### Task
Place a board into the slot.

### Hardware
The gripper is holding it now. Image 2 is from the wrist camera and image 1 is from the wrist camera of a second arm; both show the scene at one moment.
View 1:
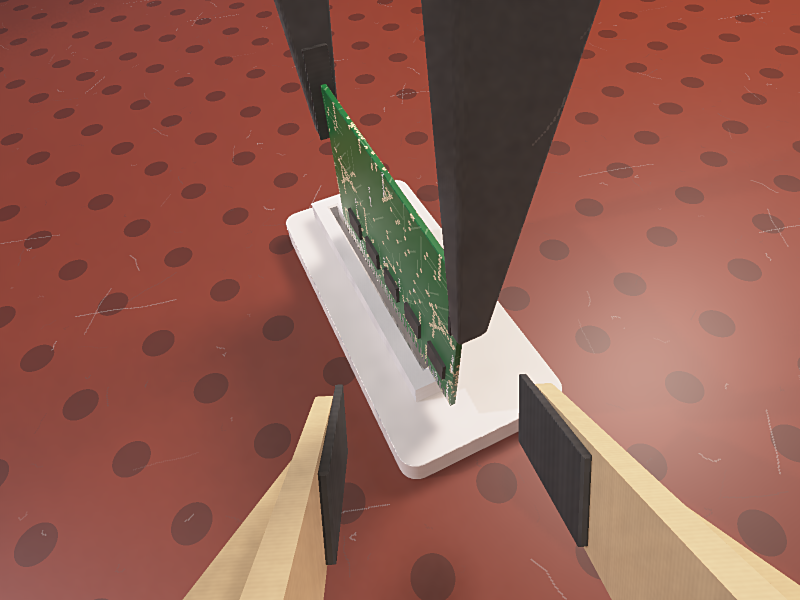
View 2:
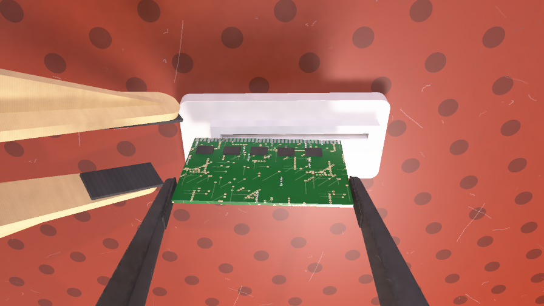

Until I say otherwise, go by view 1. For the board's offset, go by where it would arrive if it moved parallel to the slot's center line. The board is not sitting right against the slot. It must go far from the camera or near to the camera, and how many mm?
Far from the camera, by 14 mm.
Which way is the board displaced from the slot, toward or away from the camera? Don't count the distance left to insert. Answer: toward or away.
toward
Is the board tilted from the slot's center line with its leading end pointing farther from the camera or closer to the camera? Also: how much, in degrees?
farther, 3°
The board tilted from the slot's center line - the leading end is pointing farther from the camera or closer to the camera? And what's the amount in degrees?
farther, 3°
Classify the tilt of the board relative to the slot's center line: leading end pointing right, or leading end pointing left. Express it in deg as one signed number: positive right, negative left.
-1
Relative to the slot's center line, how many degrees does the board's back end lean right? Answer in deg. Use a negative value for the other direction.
1
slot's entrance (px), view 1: (374, 274)
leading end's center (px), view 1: (392, 301)
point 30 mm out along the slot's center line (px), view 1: (364, 206)
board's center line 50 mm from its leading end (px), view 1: (382, 177)
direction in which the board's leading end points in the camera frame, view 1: [0.04, 0.59, 0.81]
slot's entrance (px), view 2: (294, 137)
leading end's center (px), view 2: (267, 139)
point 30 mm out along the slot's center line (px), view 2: (298, 169)
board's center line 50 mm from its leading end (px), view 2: (262, 199)
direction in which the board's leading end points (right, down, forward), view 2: [0.04, -0.56, 0.83]
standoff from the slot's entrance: 2 mm
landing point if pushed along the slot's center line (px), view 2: (267, 137)
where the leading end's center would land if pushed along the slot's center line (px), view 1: (393, 305)
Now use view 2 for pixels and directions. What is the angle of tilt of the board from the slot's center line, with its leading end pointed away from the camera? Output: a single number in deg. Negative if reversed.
0
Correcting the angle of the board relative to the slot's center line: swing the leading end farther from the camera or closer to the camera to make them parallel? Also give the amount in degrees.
0°
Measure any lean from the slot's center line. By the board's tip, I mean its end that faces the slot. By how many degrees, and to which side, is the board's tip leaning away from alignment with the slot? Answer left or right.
3 degrees, right
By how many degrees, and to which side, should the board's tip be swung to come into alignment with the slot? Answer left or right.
3 degrees, left
